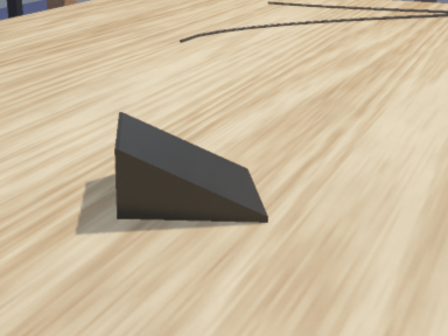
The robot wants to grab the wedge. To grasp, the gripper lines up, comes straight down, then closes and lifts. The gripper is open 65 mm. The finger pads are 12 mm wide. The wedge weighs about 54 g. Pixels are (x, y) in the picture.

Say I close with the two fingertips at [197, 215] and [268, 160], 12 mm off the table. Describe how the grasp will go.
It slips out of the fingers as they lift.
